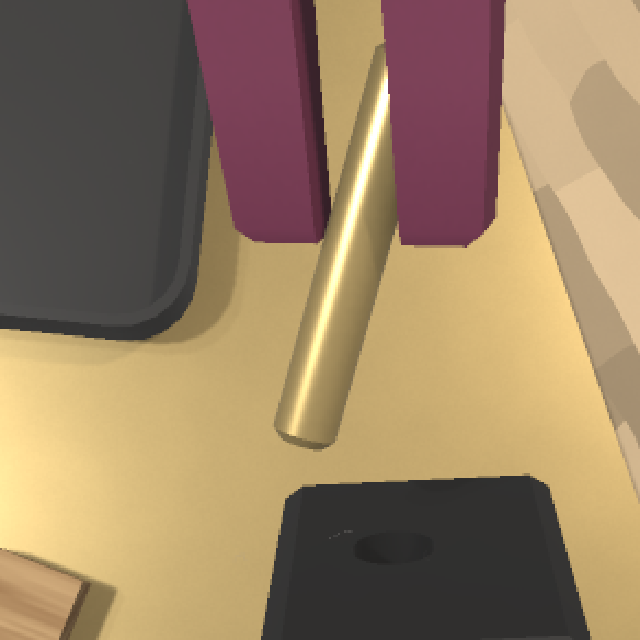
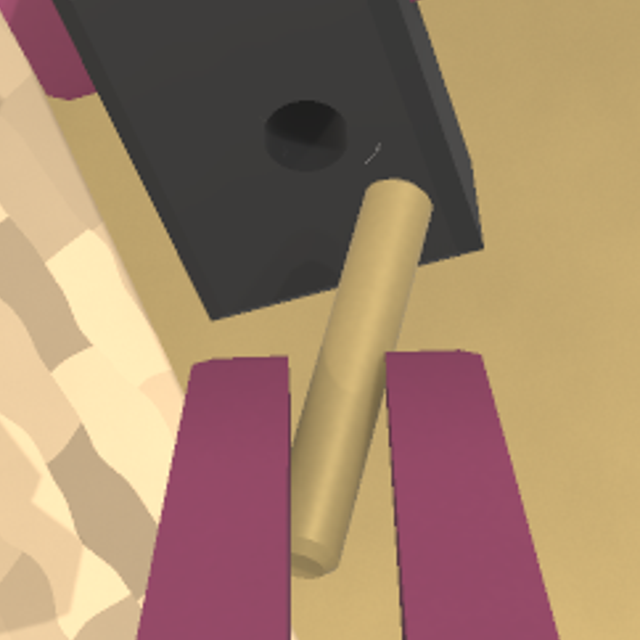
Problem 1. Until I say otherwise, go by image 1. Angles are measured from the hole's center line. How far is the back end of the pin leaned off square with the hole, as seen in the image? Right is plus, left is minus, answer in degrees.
20°
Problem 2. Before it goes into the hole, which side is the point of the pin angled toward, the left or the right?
It's angled toward the left.
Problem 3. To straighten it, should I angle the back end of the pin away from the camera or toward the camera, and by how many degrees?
Toward the camera, 9 degrees
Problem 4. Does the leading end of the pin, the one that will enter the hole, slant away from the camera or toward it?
toward
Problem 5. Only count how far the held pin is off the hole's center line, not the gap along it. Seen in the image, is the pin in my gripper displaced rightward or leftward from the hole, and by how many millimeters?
Leftward, 7.5 mm
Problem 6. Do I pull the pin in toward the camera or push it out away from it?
Pull it in toward the camera, 1.6 mm.
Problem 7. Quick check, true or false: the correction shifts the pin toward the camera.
True
